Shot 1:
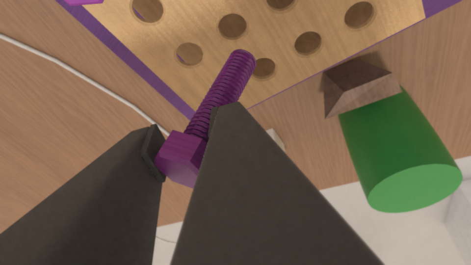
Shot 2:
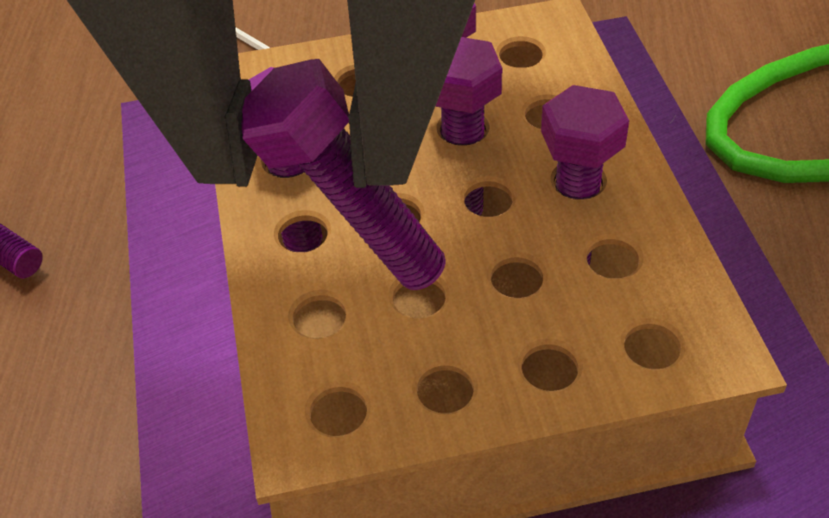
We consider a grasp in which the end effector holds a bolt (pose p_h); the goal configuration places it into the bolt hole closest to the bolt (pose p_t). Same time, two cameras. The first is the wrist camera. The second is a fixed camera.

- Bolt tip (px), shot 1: [243, 59]
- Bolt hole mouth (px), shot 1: [232, 28]
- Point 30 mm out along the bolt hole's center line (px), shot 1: [237, 78]
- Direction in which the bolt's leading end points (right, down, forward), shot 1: [0.38, -0.77, 0.52]
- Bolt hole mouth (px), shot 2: [418, 294]
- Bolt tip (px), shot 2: [423, 269]
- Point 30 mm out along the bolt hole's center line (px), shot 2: [412, 189]
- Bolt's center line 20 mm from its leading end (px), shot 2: [368, 203]
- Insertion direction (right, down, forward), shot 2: [0.04, 0.65, 0.76]
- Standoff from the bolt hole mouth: 13.8 mm
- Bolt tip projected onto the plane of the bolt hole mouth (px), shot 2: [426, 314]
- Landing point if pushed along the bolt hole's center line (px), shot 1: [241, 38]
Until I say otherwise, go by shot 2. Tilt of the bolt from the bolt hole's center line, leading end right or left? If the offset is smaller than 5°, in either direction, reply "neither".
Right
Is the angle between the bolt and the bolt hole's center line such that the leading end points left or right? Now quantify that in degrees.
27° right
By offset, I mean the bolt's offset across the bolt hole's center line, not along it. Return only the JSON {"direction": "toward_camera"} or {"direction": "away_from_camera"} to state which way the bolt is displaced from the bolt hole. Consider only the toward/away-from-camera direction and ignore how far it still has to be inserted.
{"direction": "toward_camera"}
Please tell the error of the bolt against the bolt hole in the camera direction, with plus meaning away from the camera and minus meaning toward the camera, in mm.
-5.3 mm
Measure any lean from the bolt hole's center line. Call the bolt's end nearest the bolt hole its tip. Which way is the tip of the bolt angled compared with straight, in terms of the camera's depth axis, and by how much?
Toward the camera, 3°
